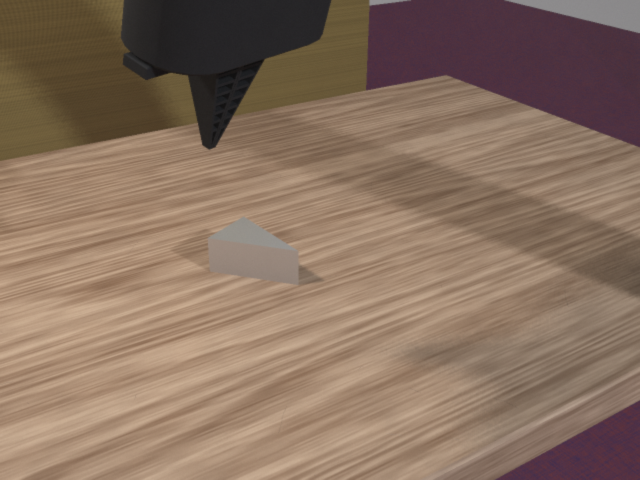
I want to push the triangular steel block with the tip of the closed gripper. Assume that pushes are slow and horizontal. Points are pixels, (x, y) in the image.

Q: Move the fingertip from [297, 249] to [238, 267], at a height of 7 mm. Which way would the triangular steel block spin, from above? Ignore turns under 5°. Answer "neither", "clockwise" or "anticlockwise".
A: clockwise
